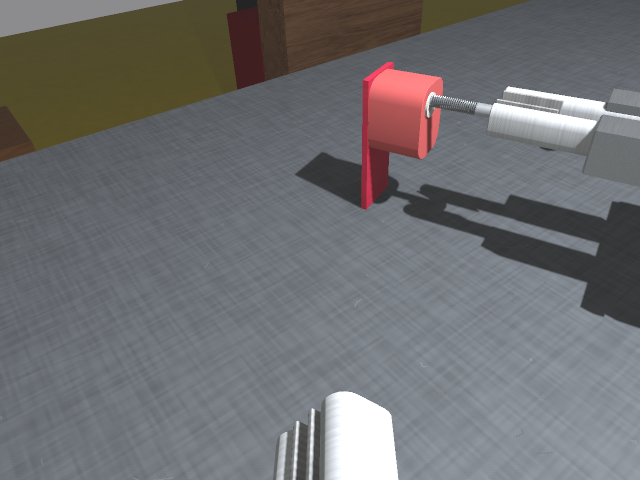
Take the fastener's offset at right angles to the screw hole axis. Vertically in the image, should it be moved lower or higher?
Lower
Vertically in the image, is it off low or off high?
High
